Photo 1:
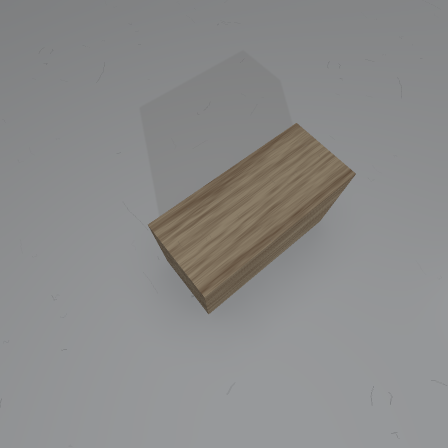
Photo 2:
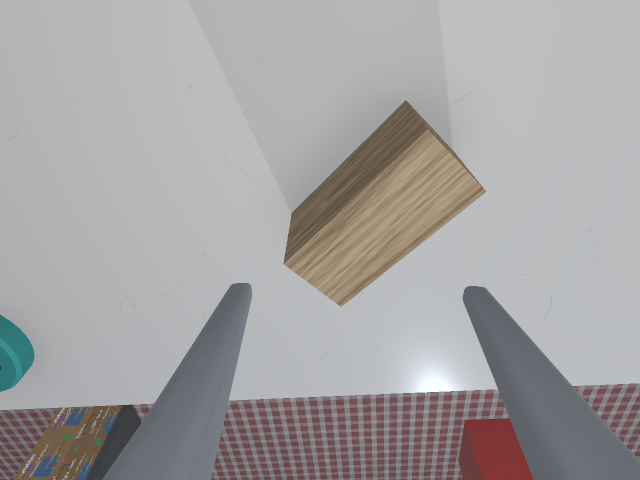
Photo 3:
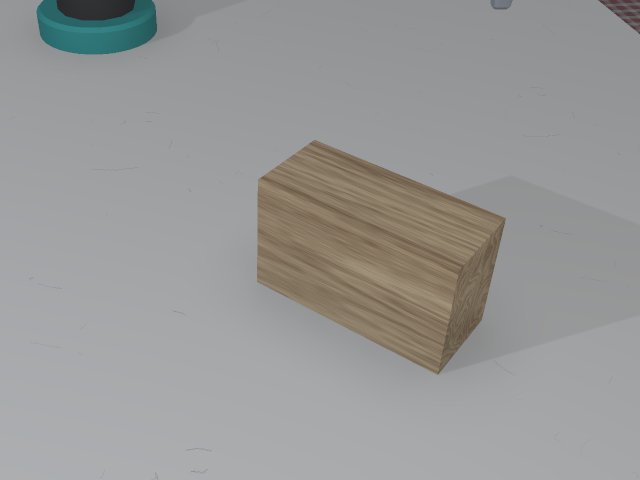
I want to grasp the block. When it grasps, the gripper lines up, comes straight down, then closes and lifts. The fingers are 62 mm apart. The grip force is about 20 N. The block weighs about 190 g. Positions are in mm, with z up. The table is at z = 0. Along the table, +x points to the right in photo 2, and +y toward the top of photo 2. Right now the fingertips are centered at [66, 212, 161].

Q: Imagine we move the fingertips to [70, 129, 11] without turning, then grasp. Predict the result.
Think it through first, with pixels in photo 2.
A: Open fingertips: [300, 252] and [387, 253]
Their height above the table: 11 mm
Way in: clear.
The fingers overlap it by 53 mm from their tips.
They meet a corner or a slope.
That's too steep for friction to hold.
Answer: It slips out as the fingers close.

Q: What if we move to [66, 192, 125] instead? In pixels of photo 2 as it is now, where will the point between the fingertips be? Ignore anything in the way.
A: [349, 276]

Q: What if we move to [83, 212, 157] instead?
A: [411, 284]

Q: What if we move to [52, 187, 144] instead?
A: [310, 318]

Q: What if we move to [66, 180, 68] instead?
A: [343, 229]
